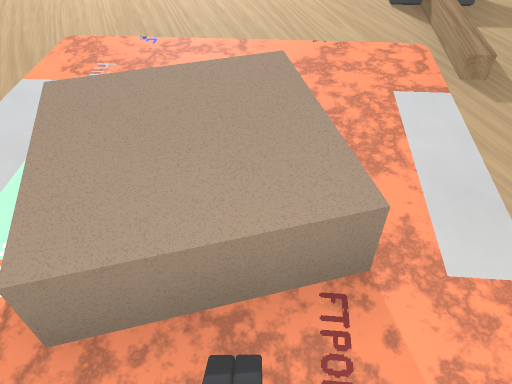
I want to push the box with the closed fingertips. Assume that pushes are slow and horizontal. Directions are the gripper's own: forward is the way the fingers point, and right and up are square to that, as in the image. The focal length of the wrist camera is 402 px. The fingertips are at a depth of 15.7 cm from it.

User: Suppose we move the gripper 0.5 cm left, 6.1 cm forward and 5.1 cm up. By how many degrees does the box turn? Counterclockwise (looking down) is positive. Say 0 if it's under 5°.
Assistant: 6

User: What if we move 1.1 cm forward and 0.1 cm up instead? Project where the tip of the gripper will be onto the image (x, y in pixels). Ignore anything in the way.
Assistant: (236, 357)

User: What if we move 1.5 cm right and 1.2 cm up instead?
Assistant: (274, 342)
